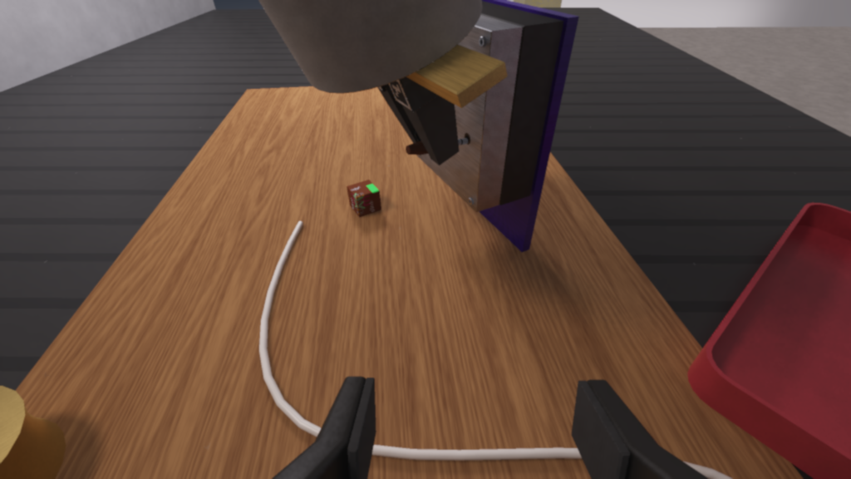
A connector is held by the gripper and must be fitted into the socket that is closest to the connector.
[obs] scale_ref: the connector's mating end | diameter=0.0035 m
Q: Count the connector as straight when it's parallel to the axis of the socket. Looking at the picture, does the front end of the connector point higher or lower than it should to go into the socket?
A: lower

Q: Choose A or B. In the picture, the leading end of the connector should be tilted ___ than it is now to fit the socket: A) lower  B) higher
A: B

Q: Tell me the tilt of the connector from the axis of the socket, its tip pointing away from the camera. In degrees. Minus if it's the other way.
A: 8

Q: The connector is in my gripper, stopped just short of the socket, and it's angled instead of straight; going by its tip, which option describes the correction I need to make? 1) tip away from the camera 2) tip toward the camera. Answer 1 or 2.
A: 2

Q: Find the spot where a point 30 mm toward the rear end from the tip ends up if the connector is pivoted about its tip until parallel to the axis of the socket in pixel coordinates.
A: (420,152)

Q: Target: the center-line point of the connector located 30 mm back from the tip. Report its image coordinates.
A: (423,147)

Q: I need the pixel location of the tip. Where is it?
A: (466,141)

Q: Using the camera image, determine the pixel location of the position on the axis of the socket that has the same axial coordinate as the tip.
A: (465,139)

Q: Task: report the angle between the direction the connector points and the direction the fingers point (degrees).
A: 61 degrees

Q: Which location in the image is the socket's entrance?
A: (467,138)

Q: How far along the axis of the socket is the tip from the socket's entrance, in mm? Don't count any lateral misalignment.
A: 1.3 mm

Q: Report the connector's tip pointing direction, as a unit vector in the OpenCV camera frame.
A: [0.84, -0.24, 0.49]
